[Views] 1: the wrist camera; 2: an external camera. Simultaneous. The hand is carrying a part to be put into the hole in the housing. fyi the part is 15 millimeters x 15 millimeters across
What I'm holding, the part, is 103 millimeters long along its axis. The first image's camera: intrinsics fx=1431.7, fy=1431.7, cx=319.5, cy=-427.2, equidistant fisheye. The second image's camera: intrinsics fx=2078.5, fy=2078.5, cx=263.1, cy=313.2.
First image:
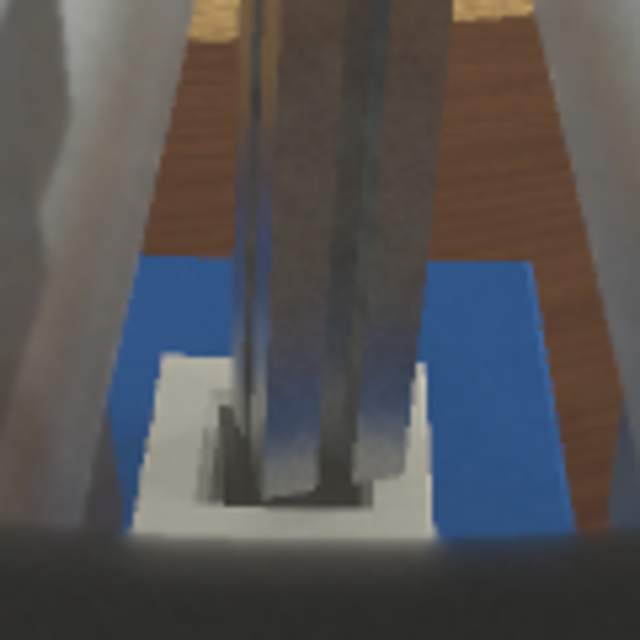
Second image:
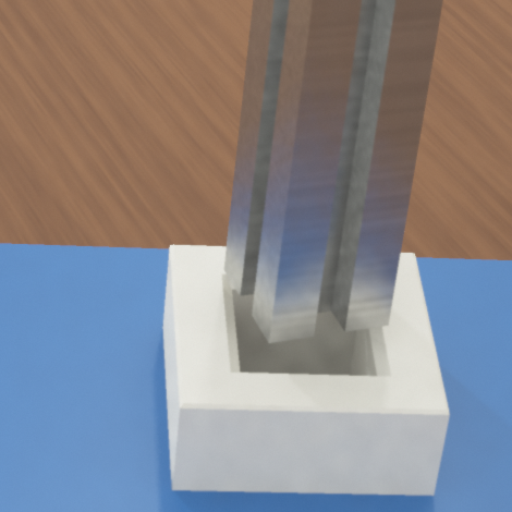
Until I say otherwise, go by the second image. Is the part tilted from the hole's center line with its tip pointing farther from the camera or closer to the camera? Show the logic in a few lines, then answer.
If it were straight, the part would be seen about 53° from end-on
It's seen about 55° from end-on
Its back end leans 55 - 53 = 2° farther from the camera, so its tip points closer to the camera
Answer: closer

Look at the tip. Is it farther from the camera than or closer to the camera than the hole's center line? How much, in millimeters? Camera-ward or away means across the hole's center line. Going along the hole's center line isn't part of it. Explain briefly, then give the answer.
The second image: tip at [305, 297], hole at [304, 323]
The first image: tip at [314, 439], hole at [287, 447]
Let g be the gap along the axis, d the offset away from the second image's camera, and s the offset to the right in the second image
s ≈ -0.3 mm
In the second image it looks 3.1 mm out along the axis: 0.79 g + 0.61 d = 3.1
In the first image it looks 2.9 mm across the axis (right is positive): 0.98 d - 0.22 s = 2.9
Solving: g = 1.7 mm, d = 2.9 mm
Answer: farther, 2.9 mm

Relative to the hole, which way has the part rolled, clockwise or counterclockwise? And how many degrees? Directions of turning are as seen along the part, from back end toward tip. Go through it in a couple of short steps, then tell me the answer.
Across its tip, its midline runs from [245, 305] to [363, 289]
Matched to the hole, that would run from [241, 294] to [368, 299]
So it's rolled about 17° counterclockwise
Answer: counterclockwise, 17°

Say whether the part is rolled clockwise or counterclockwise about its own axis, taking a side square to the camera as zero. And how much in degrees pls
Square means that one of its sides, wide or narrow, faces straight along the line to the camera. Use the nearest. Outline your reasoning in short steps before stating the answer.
Across its tip, its midline runs from [245, 305] to [363, 289]
Square to the camera, that would run from [242, 288] to [368, 305]
So it's rolled about 26° counterclockwise
Answer: counterclockwise, 26°

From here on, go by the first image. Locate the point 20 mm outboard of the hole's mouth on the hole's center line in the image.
[286, 314]

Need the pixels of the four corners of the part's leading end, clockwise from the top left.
[230, 402], [362, 383], [403, 475], [262, 498]

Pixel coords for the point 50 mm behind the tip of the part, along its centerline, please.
[338, 55]

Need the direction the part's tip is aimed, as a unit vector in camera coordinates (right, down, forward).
[-0.04, 0.98, 0.20]

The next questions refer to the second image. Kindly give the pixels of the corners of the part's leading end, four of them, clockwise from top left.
[223, 269], [339, 254], [388, 325], [268, 343]

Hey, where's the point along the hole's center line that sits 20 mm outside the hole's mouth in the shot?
[323, 183]

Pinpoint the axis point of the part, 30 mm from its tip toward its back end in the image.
[335, 74]

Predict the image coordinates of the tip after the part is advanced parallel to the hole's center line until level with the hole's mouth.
[303, 308]

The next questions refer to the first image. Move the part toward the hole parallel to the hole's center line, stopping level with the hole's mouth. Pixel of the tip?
[314, 449]
